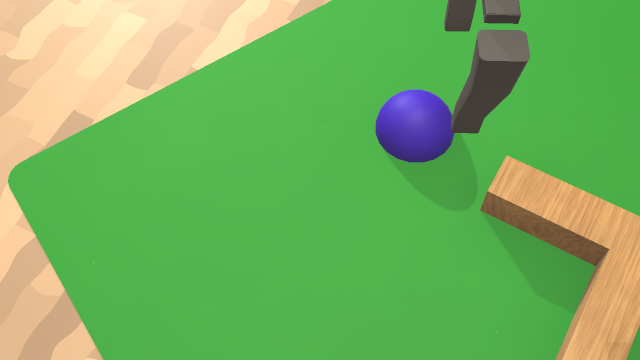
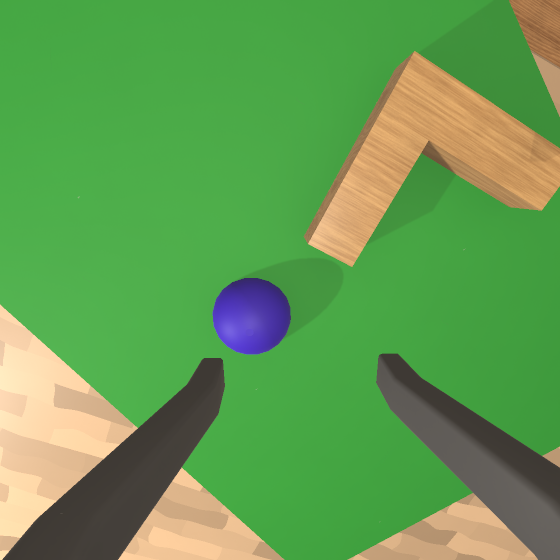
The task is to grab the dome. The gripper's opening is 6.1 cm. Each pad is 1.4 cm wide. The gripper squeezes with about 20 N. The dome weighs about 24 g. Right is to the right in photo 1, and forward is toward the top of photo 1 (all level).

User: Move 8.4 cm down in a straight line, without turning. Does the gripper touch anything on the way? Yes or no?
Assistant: Yes
